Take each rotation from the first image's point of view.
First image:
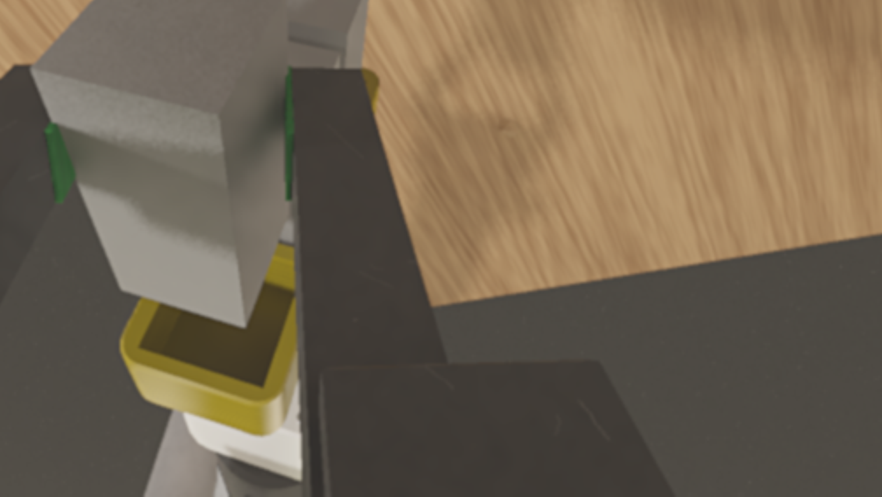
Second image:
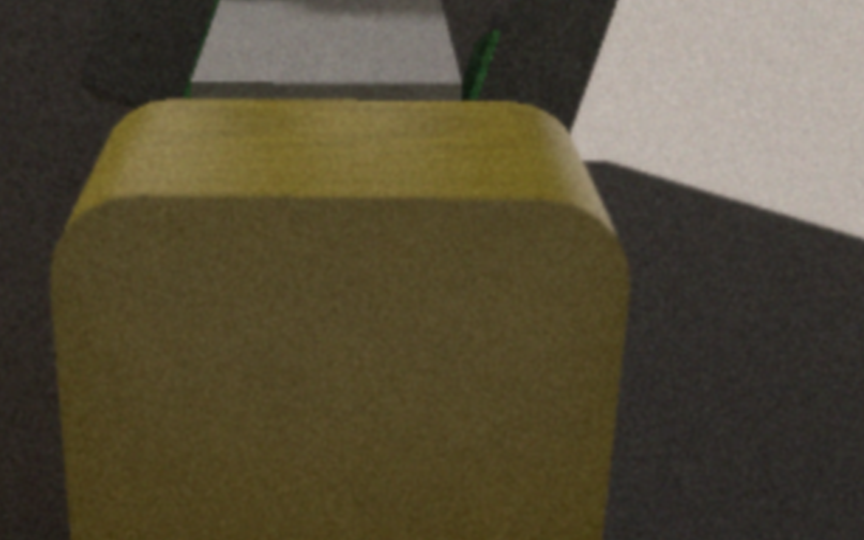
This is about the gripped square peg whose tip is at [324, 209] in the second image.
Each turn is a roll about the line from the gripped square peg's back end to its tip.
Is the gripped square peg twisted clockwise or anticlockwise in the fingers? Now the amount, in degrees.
19 deg clockwise
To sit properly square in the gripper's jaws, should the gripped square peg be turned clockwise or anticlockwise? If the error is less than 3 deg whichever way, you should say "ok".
Anticlockwise
